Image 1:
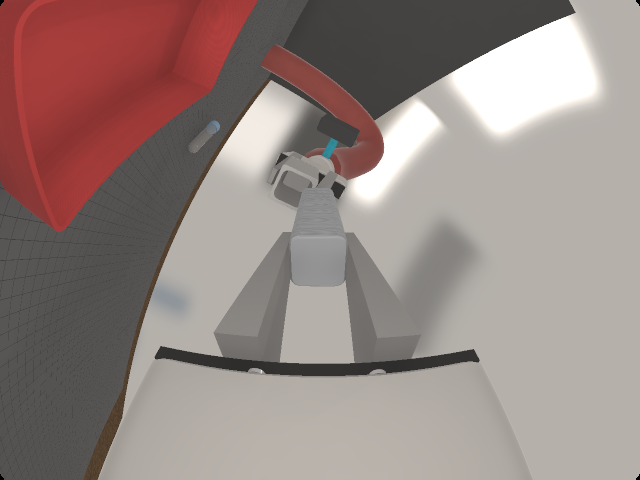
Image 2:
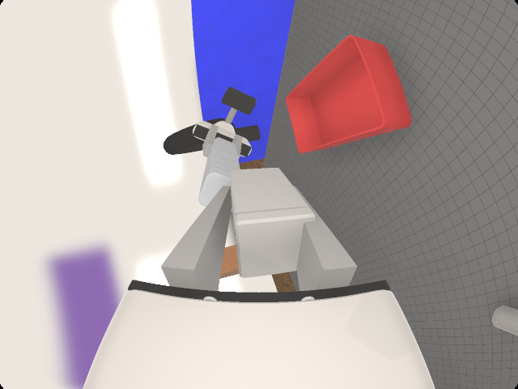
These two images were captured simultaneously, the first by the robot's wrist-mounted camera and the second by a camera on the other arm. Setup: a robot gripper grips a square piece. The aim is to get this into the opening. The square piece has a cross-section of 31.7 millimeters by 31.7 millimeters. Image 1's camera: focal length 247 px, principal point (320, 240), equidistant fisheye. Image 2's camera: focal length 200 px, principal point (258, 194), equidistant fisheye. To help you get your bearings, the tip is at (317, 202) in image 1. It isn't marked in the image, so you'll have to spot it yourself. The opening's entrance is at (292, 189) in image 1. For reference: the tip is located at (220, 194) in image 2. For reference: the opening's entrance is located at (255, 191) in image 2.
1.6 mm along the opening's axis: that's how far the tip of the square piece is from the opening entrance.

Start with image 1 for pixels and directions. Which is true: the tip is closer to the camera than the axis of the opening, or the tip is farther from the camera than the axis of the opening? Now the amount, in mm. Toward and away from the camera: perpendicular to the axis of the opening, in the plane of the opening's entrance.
farther, 8.3 mm
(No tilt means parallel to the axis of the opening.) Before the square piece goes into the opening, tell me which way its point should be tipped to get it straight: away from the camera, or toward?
Toward
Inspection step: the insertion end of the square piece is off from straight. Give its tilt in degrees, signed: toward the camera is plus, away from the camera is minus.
-3°
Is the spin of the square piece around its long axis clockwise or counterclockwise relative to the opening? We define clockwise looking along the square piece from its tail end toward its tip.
counterclockwise
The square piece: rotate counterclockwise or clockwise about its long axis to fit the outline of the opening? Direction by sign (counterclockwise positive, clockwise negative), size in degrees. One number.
-27
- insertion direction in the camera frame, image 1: [0.00, -0.44, 0.90]
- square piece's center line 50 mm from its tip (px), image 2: (221, 171)
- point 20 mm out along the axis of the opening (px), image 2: (252, 182)
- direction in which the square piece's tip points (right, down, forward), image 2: [0.16, 0.48, -0.86]
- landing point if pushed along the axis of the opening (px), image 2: (220, 195)
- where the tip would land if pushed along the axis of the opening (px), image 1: (317, 202)
